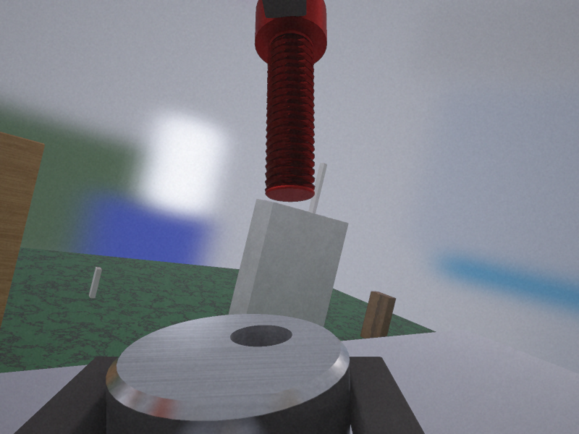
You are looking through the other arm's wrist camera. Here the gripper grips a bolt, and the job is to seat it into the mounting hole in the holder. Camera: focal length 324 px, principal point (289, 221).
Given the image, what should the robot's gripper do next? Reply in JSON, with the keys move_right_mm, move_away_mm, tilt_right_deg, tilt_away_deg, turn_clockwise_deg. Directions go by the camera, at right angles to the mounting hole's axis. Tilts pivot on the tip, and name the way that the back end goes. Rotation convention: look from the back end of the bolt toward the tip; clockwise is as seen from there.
{"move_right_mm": -6.7, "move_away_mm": -5.0, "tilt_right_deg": -2, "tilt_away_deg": -12, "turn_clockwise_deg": 0}
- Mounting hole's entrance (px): (261, 334)
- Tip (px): (289, 195)
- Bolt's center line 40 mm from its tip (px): (290, 46)
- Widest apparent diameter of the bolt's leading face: 50 px
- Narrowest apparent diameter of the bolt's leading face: 14 px
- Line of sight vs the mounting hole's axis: 71°
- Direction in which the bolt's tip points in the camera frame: [-0.01, 0.98, -0.21]
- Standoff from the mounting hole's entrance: 30 mm
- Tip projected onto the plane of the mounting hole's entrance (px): (291, 326)
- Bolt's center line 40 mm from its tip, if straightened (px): (287, 23)
